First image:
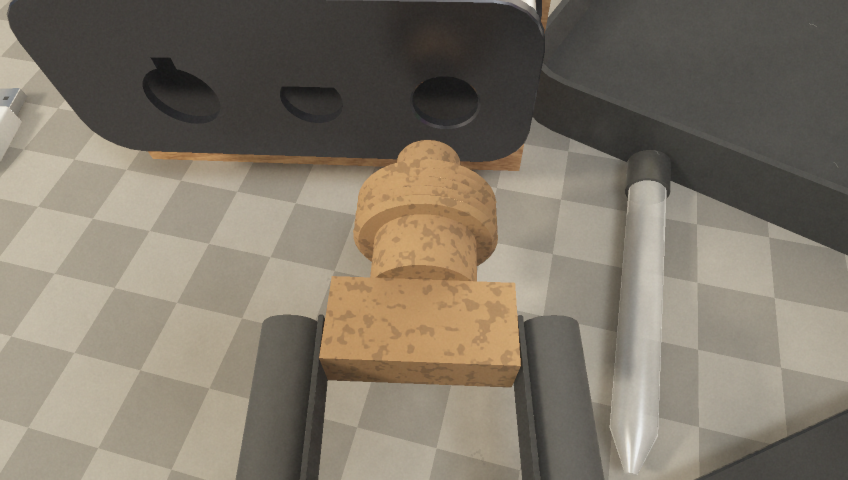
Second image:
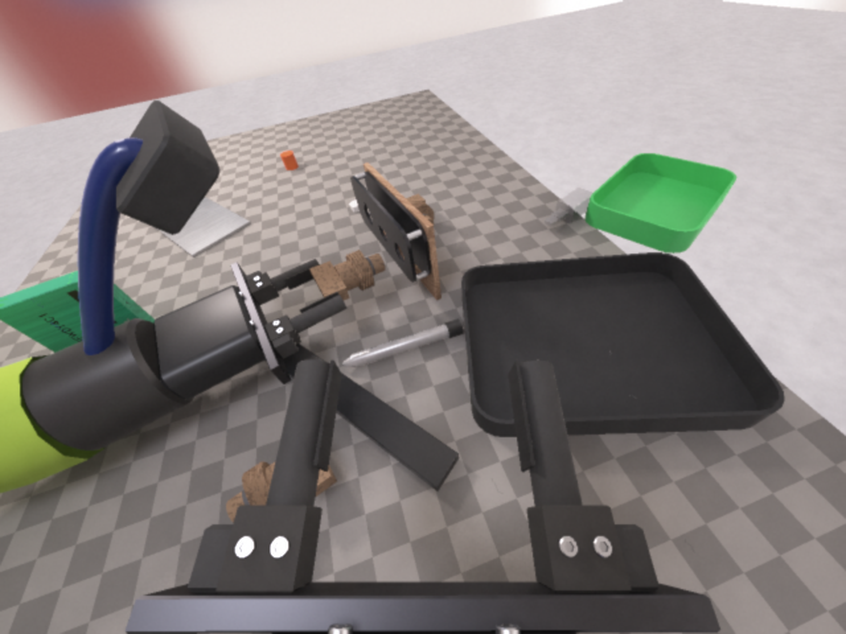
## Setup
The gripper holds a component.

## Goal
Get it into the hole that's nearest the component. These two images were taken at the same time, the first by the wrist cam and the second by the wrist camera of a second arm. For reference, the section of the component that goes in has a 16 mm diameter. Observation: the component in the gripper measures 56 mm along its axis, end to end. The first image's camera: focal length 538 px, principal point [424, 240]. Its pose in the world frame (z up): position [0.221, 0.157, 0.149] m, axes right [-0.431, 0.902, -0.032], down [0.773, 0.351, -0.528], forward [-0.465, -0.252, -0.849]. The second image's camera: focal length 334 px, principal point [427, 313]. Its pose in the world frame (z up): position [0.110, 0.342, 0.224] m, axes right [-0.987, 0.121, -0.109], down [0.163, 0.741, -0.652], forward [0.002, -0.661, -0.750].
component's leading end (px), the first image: [428, 161]
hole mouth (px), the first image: [445, 104]
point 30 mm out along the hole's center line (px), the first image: [438, 196]
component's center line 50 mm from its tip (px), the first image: [420, 346]
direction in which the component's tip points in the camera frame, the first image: [0.04, -0.83, 0.56]
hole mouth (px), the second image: [399, 252]
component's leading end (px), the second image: [381, 261]
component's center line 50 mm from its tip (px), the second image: [325, 284]
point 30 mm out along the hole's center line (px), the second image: [366, 266]
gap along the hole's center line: 16.2 mm
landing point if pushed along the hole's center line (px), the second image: [398, 254]
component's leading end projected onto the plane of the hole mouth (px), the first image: [432, 115]
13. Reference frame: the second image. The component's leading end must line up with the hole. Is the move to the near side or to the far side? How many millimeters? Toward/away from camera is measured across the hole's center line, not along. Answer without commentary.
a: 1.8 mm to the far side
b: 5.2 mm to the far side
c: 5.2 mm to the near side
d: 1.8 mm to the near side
c
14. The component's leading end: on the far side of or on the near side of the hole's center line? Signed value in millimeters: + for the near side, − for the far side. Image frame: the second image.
-5.2
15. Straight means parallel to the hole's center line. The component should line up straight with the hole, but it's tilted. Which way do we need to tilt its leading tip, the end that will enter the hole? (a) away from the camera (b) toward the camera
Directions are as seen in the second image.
b
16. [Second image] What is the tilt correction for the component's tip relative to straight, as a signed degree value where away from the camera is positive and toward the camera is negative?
-3°
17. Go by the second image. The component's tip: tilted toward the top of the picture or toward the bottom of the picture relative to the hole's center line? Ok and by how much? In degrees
down, 1 degree
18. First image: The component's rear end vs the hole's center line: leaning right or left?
right
